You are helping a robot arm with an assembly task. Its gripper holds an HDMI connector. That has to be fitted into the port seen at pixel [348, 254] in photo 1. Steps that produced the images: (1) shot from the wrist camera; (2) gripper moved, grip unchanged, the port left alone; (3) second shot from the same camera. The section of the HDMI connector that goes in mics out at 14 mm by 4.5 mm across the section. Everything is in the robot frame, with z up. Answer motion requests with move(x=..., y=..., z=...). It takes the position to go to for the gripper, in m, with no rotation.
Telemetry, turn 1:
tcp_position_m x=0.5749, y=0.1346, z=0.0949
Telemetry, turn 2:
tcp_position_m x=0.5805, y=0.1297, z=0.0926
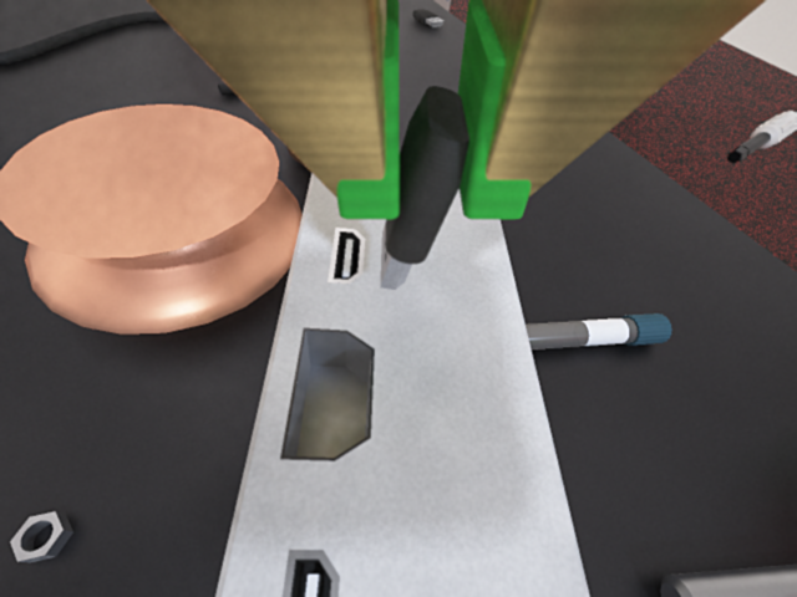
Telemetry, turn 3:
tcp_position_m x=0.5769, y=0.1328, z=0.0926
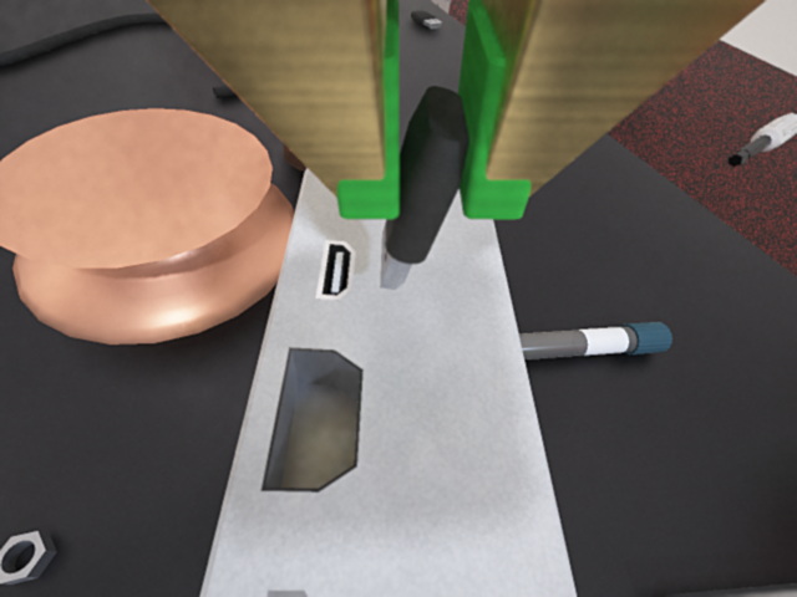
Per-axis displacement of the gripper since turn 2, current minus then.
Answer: x=-0.0036, y=0.0031, z=0.0000
